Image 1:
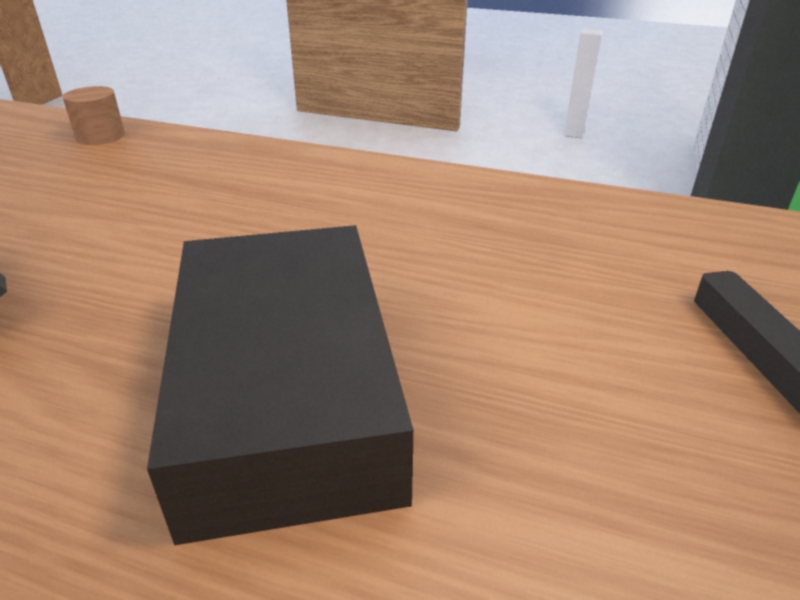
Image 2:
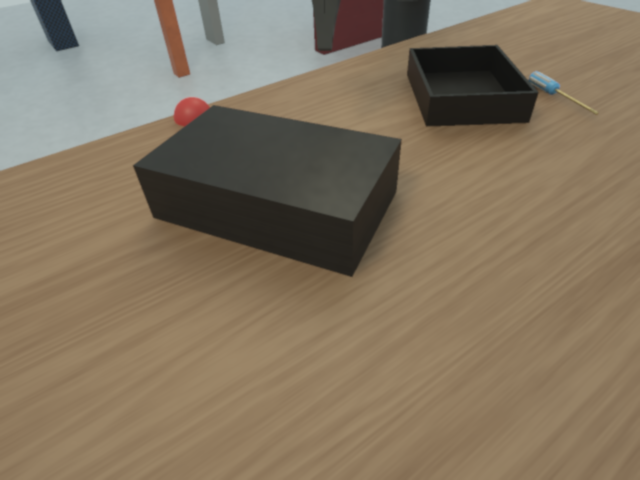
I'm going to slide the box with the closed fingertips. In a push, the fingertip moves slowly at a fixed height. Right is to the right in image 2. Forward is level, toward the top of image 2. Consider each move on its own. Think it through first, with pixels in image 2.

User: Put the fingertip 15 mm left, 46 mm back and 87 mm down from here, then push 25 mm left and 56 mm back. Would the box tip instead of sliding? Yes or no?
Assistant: Center of mass: (273, 179)
Path: (313, 155) to (286, 188)
The push is 7 mm up, and the edge of the base is 57 mm past the center of mass.
Tipping takes table friction over about 8.1, and most tables have less.
Answer: No

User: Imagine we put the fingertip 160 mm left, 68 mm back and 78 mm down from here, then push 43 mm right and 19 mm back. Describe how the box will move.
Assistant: Center of mass: (273, 179)
Path: (164, 163) to (204, 173)
The line of the push goes through the center of mass.
That leaves almost no lever to turn it.
Answer: It slides along with almost no turn.
